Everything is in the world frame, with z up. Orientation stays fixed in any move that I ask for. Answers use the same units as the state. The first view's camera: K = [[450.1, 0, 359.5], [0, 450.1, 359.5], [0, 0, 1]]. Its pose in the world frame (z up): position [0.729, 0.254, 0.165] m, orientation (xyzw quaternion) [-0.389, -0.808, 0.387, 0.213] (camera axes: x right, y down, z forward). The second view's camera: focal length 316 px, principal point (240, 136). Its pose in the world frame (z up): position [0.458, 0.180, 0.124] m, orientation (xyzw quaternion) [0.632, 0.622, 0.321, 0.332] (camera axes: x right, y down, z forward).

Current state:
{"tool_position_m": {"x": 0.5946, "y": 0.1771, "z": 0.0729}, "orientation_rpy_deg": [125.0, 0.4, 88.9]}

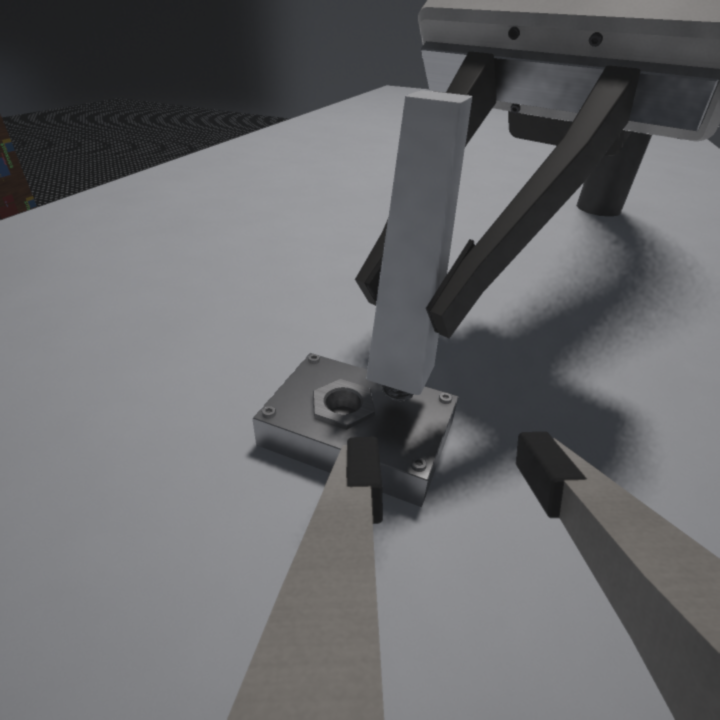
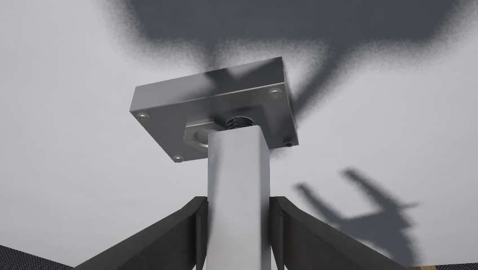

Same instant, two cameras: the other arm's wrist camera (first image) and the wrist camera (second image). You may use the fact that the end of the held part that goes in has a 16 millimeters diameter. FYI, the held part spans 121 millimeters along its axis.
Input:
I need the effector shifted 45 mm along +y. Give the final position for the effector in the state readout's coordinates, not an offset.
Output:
{"x": 0.5946, "y": 0.2221, "z": 0.0729}

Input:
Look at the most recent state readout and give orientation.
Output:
[125.0, 0.4, 88.9]

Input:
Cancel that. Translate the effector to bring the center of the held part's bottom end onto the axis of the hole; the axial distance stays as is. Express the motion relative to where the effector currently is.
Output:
{"x": 0.0183, "y": -0.0183, "z": 0.0000}
